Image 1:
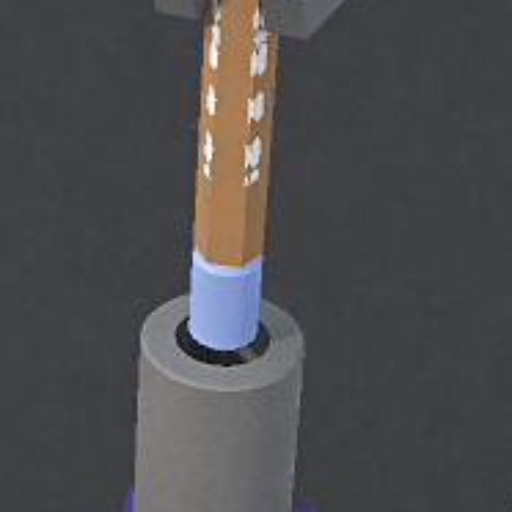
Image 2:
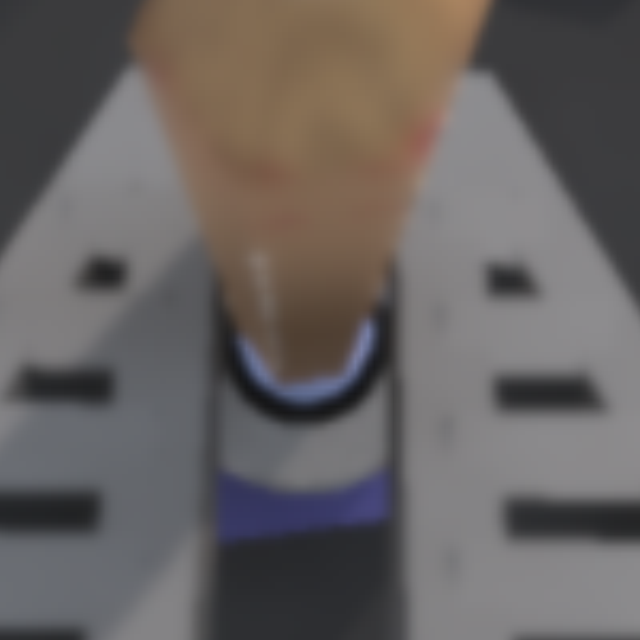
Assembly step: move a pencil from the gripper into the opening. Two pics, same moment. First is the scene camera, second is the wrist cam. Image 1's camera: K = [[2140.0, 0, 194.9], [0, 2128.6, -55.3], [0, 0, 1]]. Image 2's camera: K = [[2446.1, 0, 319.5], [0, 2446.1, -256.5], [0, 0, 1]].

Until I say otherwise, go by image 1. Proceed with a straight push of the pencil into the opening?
Yes. It's lined up and straight, so guide it straight in.
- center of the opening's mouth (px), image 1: (222, 336)
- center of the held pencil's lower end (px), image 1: (222, 335)
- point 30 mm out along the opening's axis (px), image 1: (237, 99)
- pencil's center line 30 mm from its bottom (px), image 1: (237, 98)
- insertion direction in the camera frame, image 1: [-0.04, 0.89, 0.45]
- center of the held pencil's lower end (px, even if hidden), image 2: (304, 336)
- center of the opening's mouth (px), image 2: (304, 337)
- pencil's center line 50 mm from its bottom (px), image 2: (306, 257)
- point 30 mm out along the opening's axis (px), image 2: (305, 298)
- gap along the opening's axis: 0.2 mm
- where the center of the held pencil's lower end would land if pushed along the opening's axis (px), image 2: (304, 336)
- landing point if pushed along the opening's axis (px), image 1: (222, 336)
